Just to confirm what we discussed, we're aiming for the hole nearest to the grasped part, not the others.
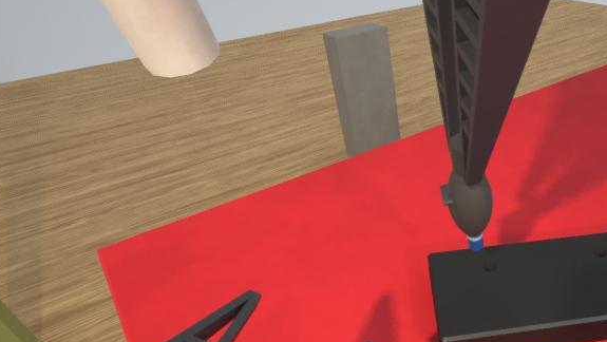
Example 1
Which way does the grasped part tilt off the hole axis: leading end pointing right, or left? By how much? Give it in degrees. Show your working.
Leading end at [476, 246]
30 mm back along its center line: [470, 204]
If it were straight, that would be at [475, 193]
The difference has a component of 5.0 px left
At about 2.29 px/mm, that's 5.0 / 2.29 = 2.2 mm
Its top leans asin(2.2 / 30) = 4° that way, so its leading end points right
=> 4 degrees right
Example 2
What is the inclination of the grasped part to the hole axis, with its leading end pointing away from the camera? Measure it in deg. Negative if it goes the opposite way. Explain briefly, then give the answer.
If it were straight, the grasped part would be seen about 51° from end-on
It's seen about 38° from end-on
Its top leans 51 - 38 = 13° towards the camera, so its leading end points away from the camera
=> 13
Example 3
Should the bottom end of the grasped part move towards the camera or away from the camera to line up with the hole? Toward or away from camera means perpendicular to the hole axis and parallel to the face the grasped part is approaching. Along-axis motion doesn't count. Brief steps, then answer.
Leading end at [476, 246], hole at [490, 266]
Gap along the axis ≈ 19.1 mm
Pushed straight in, it lands at [476, 275]
Its miss has a component of 9.4 px towards the camera
Scale that way ≈ 1.29 px/mm
Offset = 9.4 / 1.29 = 7.3 mm
=> away
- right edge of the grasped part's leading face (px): [482, 246]
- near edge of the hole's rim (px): [490, 271]
